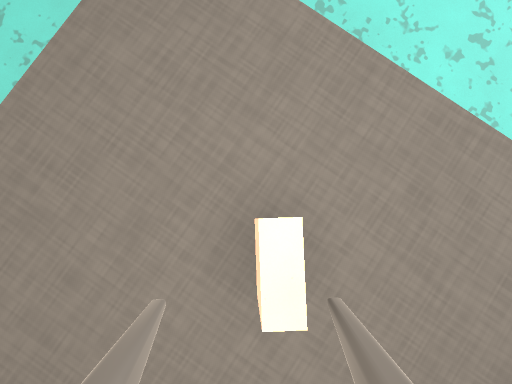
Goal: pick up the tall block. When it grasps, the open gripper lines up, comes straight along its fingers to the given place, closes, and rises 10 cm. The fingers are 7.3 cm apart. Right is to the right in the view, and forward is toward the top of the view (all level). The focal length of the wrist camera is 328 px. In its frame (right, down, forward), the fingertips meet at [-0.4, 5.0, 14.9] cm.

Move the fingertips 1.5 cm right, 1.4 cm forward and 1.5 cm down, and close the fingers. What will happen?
It's held firmly, and lifts cleanly.

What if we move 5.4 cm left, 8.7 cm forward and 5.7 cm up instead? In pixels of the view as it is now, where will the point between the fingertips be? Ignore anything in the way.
[67, 51]

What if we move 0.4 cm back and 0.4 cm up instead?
[247, 314]

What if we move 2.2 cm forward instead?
[247, 253]

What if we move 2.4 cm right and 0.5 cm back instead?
[299, 313]

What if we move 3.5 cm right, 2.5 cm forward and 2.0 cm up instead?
[335, 249]
